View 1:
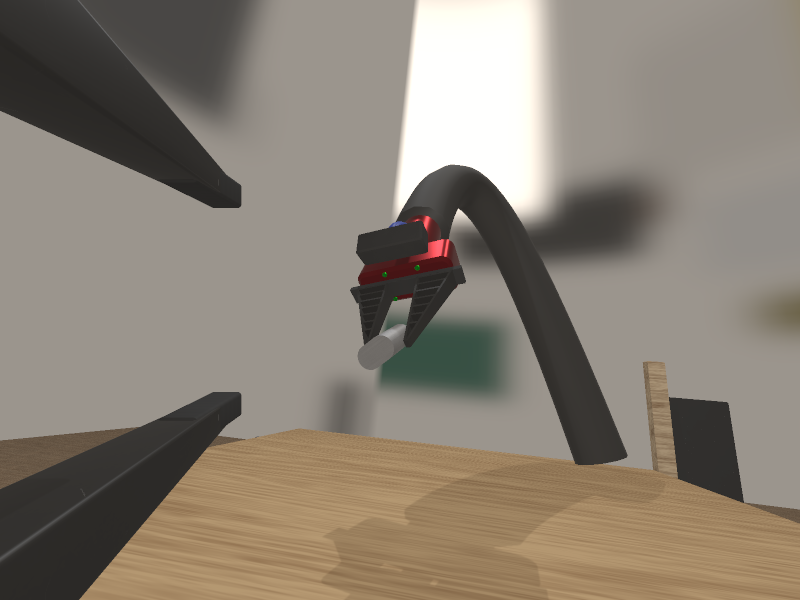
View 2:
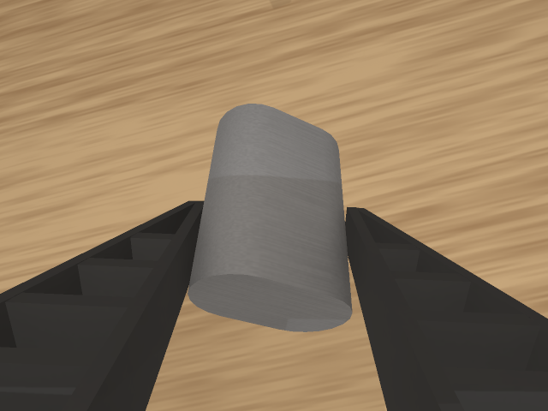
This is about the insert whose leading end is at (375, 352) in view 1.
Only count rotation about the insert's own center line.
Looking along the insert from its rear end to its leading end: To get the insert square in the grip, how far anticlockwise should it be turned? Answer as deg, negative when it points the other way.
27
